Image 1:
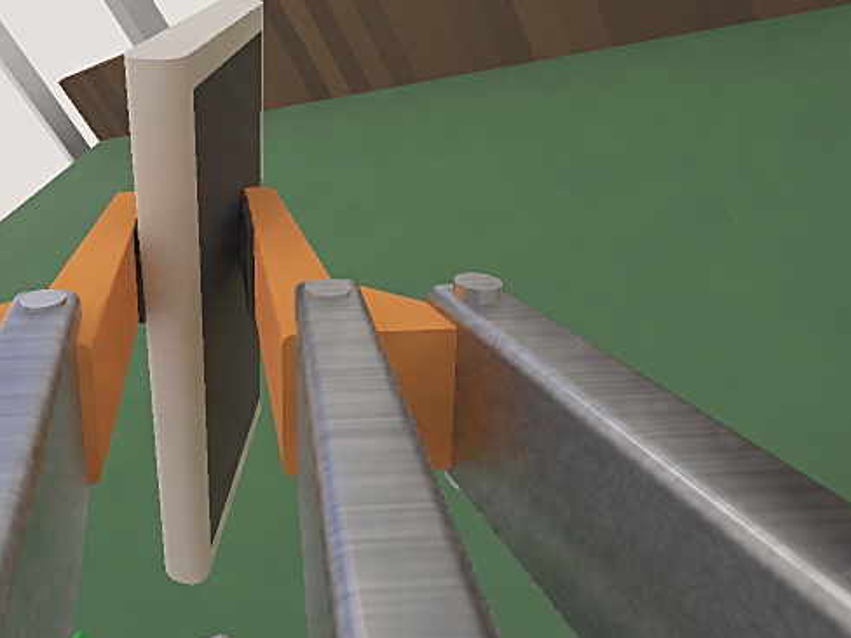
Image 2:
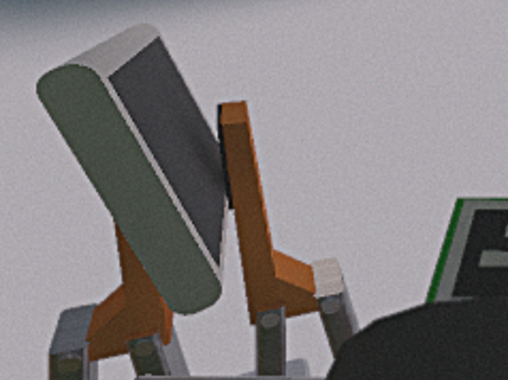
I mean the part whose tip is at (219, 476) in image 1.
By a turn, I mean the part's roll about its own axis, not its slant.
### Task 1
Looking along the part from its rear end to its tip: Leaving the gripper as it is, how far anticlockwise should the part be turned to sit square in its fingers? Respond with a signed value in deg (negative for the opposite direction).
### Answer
18
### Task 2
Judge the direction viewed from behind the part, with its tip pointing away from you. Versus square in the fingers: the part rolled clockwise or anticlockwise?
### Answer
Clockwise
